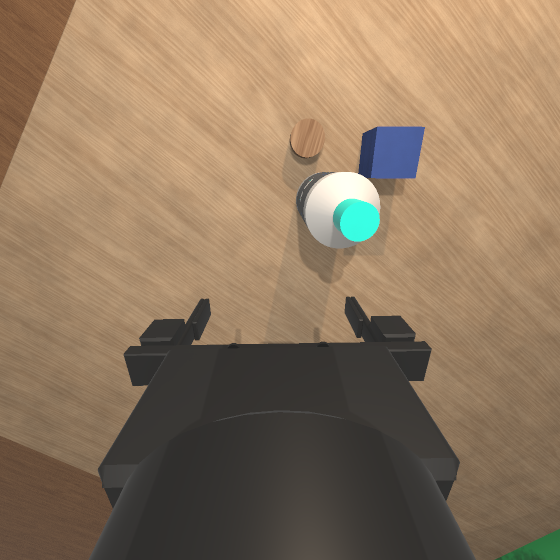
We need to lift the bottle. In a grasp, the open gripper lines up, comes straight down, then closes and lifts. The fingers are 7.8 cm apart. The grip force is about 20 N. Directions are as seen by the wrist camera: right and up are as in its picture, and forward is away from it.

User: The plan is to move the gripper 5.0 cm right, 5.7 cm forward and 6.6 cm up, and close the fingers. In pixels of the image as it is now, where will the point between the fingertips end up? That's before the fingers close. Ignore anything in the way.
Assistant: (340, 215)

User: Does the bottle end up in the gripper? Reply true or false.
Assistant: true
